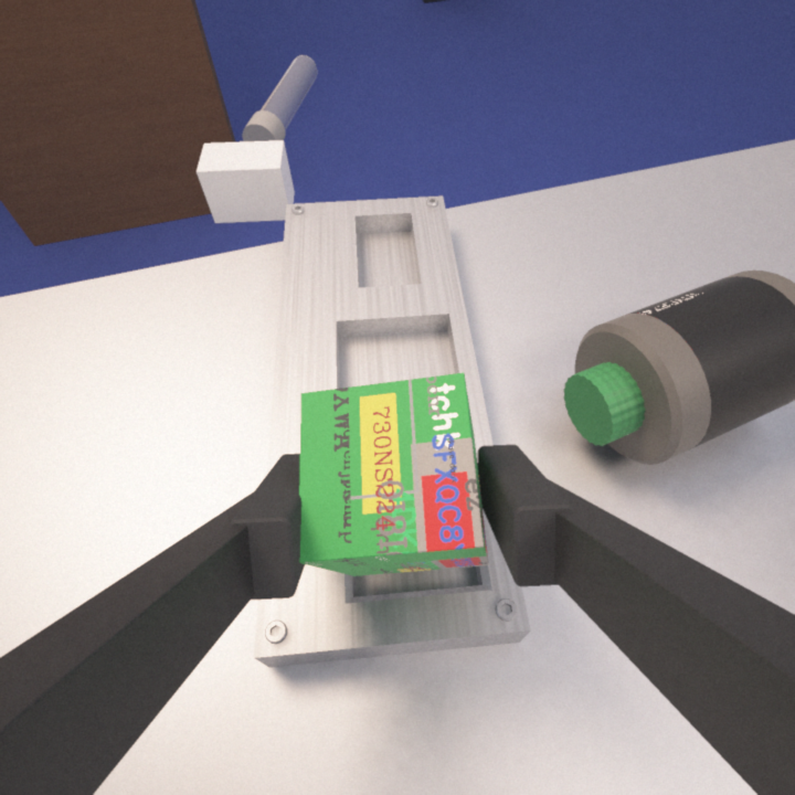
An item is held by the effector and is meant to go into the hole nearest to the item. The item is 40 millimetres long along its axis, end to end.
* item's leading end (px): (416, 503)
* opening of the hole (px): (412, 526)
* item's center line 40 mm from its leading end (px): (384, 463)
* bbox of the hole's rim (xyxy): [349, 466, 483, 595]
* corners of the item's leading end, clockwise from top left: (351, 447), (474, 434), (489, 565), (354, 576)
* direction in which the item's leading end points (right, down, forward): [0.16, 0.36, 0.92]
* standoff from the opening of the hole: 15.4 mm
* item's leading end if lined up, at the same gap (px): (412, 504)
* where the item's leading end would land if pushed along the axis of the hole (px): (415, 524)
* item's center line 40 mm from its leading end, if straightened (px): (417, 422)
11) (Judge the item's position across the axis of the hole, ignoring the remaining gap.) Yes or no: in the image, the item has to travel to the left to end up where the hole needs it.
Yes
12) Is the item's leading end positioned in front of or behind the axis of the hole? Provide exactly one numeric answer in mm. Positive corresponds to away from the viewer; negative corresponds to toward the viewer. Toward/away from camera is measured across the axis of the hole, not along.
0.5
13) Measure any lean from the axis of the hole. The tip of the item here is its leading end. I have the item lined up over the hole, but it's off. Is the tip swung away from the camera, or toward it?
Away from the camera.
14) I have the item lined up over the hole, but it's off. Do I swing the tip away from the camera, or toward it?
Toward the camera.
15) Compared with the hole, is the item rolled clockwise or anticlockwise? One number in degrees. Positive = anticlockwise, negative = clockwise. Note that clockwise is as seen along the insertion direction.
-2
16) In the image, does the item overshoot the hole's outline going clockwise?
Yes.
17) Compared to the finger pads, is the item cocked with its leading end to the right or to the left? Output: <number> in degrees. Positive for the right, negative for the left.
10
